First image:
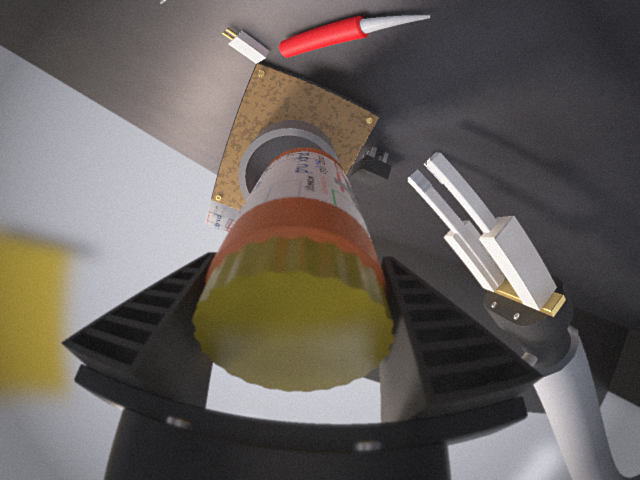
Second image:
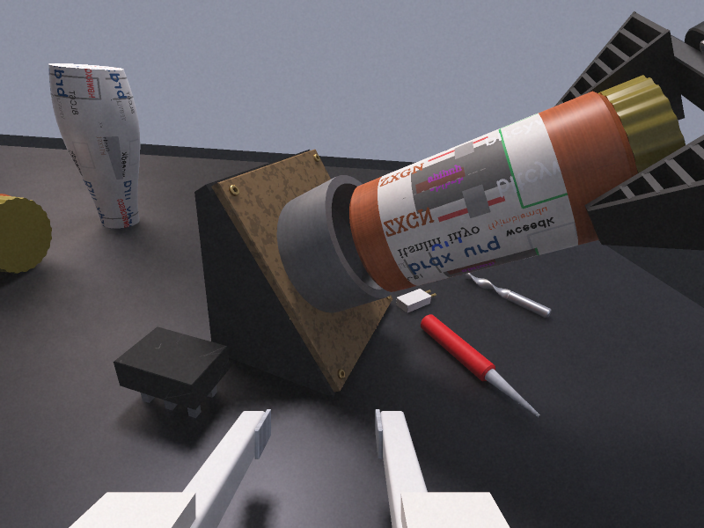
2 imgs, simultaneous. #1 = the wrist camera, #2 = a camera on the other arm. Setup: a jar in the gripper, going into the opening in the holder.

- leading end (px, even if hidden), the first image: [304, 189]
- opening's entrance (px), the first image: [289, 179]
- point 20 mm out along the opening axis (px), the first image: [287, 193]
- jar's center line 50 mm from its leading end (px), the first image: [301, 230]
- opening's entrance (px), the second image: [366, 235]
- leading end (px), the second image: [375, 239]
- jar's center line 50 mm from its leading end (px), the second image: [484, 203]
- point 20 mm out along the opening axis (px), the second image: [401, 221]
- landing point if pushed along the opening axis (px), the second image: [360, 245]
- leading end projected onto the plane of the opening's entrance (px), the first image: [305, 183]
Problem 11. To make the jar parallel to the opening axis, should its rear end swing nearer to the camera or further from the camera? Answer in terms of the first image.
further
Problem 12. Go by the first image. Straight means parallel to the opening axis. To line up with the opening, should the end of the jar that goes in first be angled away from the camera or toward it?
toward
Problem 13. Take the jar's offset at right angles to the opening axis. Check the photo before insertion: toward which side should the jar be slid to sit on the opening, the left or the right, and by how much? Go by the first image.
The left, 10 mm
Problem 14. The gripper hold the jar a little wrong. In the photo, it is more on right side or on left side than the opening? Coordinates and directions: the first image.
Right side
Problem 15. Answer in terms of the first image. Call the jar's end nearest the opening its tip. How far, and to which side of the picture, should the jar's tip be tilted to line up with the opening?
1.7° to the left
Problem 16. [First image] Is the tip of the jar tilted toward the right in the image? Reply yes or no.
yes
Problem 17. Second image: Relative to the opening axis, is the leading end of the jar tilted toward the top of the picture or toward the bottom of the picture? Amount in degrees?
up, 3.2°
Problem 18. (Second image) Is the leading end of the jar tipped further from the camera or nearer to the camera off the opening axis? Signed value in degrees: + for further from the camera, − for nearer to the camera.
-3.8
